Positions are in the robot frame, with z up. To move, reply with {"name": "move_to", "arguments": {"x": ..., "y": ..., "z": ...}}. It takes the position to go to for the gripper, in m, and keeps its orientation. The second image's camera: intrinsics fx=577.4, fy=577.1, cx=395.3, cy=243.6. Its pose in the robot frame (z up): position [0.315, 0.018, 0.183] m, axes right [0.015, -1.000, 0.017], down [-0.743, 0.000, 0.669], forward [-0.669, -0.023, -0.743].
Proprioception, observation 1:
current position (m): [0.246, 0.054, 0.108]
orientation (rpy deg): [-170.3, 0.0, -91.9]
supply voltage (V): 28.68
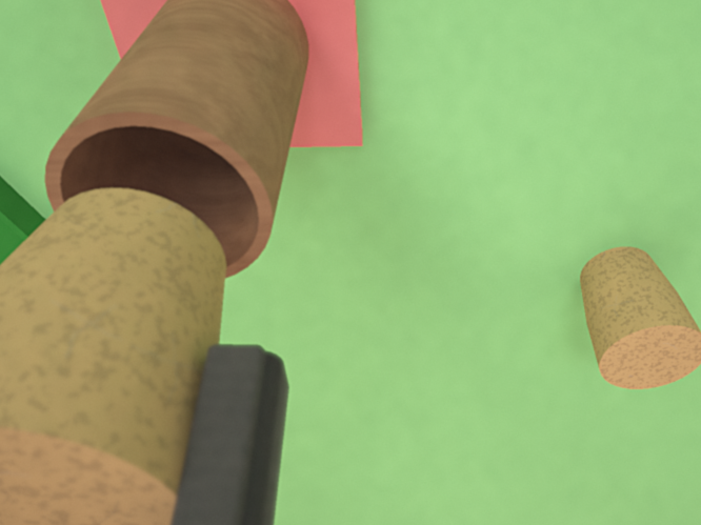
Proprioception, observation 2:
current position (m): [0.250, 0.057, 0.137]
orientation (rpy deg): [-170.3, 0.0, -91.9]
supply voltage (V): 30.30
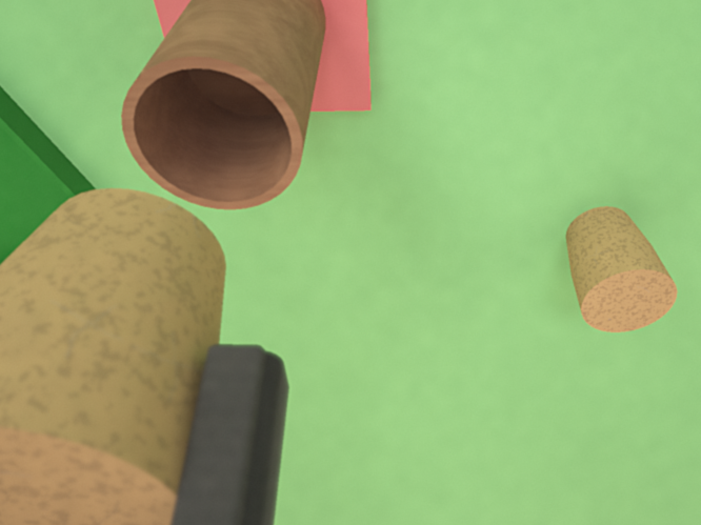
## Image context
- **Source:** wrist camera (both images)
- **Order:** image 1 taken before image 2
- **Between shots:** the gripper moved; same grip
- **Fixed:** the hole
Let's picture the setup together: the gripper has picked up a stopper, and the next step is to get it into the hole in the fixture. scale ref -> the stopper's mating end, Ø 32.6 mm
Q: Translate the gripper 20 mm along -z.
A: {"name": "move_to", "arguments": {"x": 0.250, "y": 0.057, "z": 0.117}}
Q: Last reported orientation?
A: [-170.3, 0.0, -91.9]
